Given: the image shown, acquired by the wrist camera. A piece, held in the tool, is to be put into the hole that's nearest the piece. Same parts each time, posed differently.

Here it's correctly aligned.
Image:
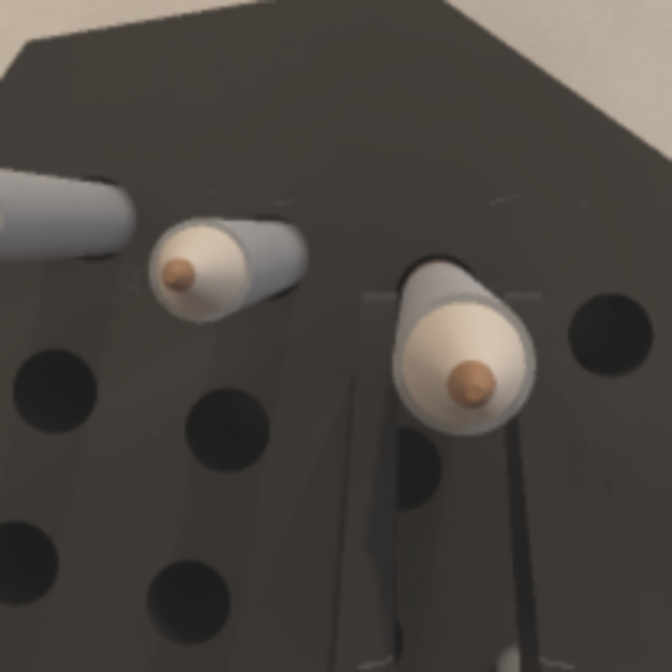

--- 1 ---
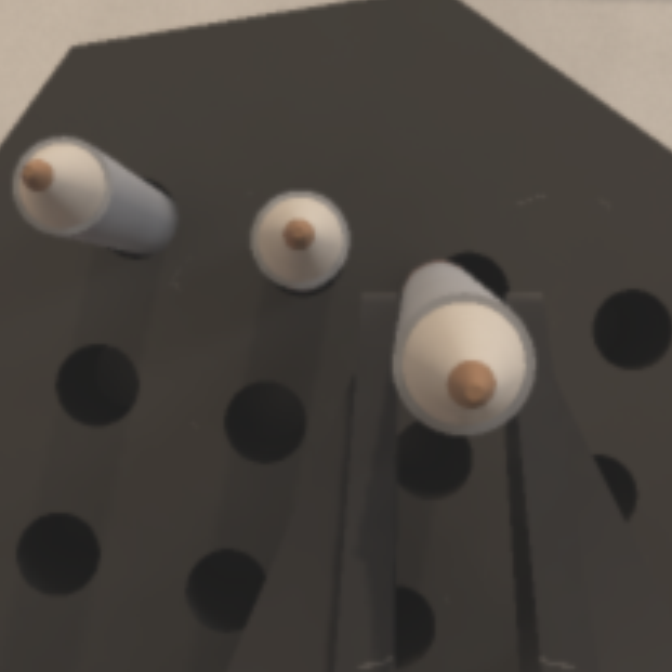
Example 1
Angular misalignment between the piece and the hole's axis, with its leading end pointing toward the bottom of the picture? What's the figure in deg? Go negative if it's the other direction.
-2.1

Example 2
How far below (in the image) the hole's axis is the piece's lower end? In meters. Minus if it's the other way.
+0.0004
